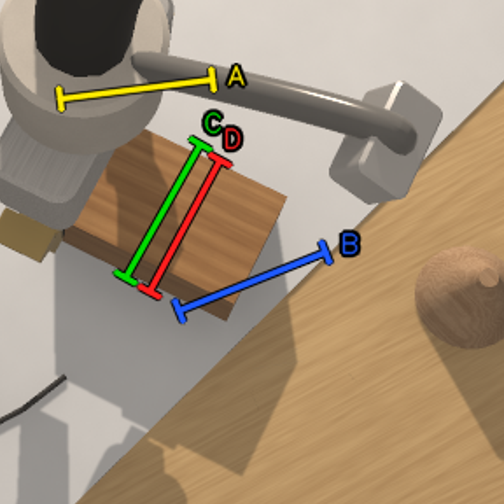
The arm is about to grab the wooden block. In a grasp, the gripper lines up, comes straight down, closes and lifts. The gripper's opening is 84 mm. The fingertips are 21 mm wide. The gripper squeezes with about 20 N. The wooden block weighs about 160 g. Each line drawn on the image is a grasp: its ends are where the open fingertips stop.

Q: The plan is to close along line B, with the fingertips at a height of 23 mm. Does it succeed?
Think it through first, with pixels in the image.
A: Open fingertips: (178, 310) and (325, 252)
Way in: clear.
The fingers overlap it by 16 mm from their tips.
They meet a corner or a slope.
That's too steep for friction to hold.
Answer: No
